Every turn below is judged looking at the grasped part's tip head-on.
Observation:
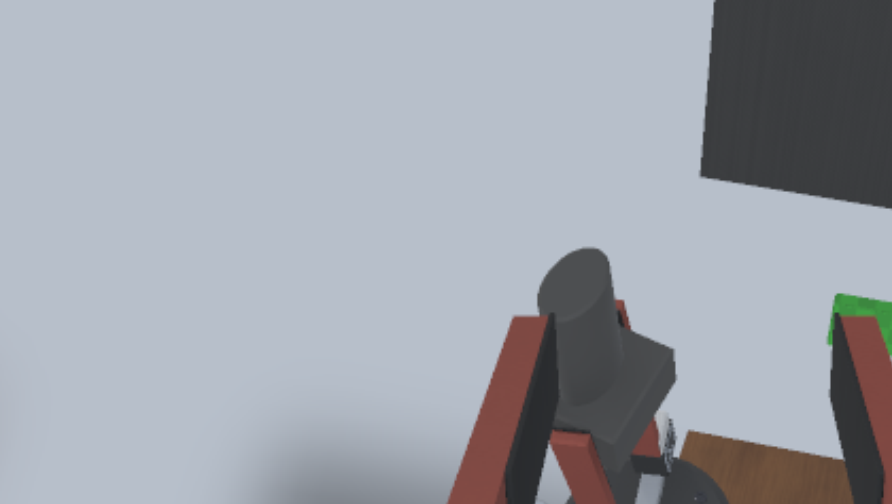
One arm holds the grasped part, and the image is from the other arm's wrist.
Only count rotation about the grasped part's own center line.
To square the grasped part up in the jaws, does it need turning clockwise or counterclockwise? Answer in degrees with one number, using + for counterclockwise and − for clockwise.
18
